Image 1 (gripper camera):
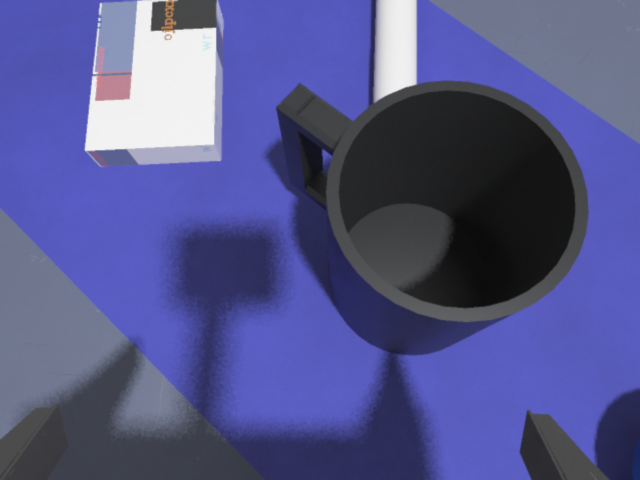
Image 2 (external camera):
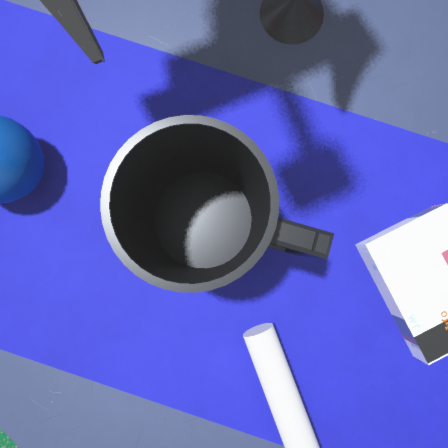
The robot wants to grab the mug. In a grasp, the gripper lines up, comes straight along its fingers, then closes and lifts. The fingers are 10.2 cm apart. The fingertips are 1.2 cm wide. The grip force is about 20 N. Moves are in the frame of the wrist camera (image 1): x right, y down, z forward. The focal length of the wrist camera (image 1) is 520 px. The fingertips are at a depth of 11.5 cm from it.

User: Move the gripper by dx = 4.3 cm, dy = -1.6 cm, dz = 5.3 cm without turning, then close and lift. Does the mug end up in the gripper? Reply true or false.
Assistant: false

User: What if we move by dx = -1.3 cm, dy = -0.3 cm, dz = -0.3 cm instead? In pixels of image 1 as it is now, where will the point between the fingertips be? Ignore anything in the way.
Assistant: (228, 417)

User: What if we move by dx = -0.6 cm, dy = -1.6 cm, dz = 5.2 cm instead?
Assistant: (281, 319)

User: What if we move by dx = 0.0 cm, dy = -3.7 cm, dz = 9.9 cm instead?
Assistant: (304, 251)
